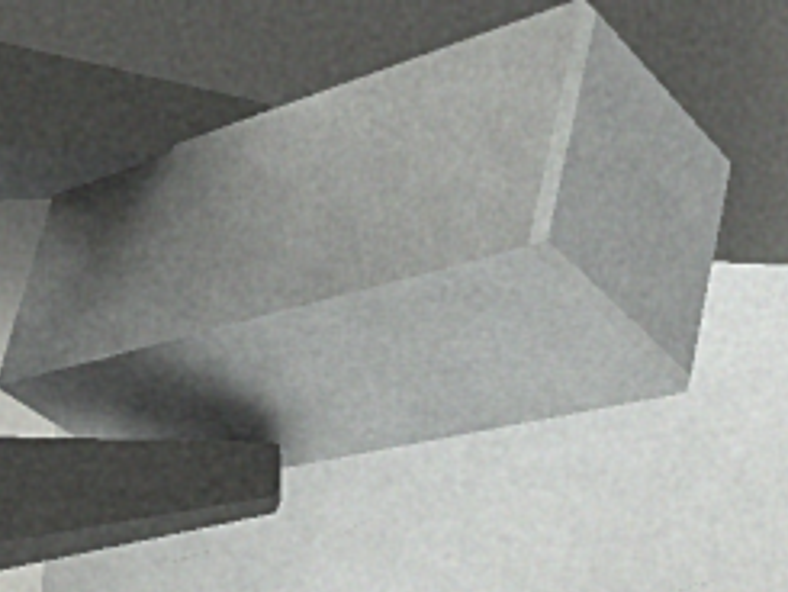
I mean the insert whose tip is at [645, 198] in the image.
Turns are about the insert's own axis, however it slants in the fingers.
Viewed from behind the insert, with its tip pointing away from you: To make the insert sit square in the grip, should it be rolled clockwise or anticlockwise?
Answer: clockwise
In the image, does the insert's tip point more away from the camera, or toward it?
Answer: toward
